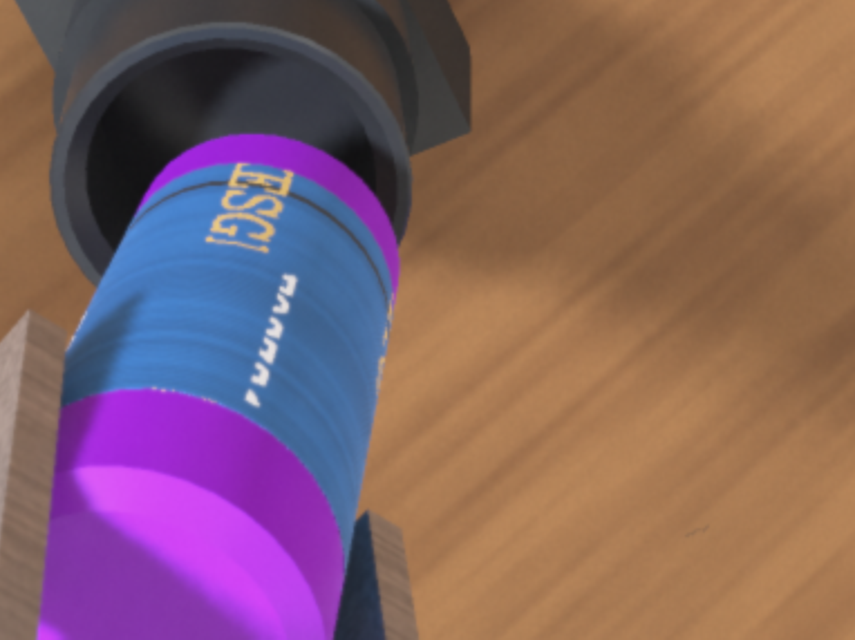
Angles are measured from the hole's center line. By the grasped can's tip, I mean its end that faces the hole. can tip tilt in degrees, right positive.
10

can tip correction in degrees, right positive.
-10

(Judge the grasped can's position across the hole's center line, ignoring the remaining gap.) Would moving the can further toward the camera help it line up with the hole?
Yes

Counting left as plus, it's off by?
-4 mm

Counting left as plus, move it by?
4 mm
